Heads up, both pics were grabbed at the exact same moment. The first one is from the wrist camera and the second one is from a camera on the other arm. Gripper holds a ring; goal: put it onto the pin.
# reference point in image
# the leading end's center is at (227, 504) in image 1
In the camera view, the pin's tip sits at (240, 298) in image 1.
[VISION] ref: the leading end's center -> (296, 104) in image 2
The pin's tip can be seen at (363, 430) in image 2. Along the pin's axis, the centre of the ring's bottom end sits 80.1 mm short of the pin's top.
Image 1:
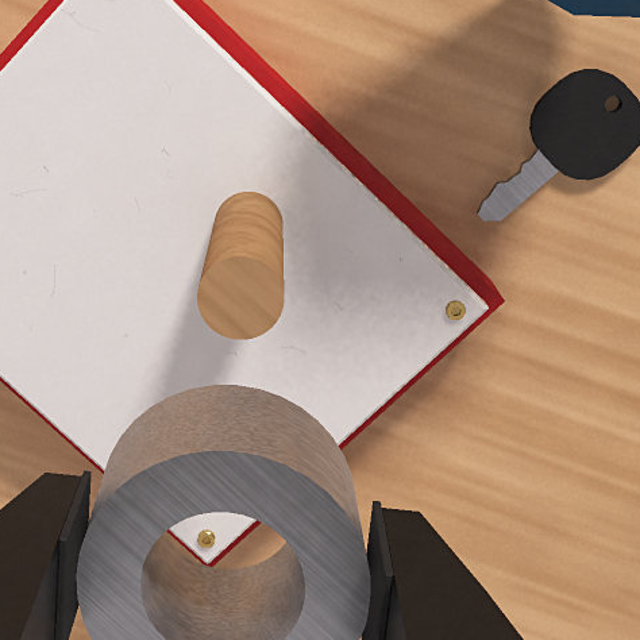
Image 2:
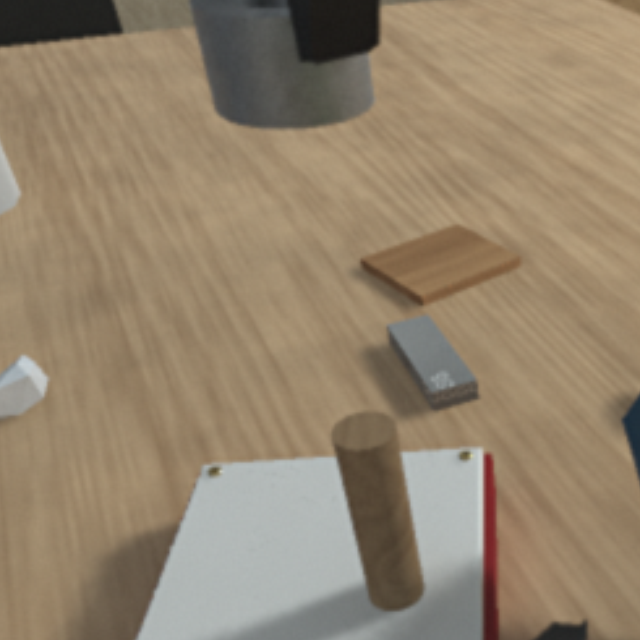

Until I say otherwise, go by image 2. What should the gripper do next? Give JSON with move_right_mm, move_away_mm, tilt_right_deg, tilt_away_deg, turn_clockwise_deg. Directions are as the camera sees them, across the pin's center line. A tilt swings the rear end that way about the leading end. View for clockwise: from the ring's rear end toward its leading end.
{"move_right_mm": 0.0, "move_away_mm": 1.2, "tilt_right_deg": -1, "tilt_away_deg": 0, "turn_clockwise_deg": 0}
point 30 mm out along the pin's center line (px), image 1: (234, 353)
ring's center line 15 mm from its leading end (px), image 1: (223, 569)
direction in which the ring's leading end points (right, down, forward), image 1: [0.07, -0.22, 0.97]
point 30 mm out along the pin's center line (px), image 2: (342, 326)
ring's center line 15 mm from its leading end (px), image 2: (281, 20)
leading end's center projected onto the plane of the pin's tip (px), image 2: (364, 432)
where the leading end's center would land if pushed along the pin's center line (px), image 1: (246, 302)
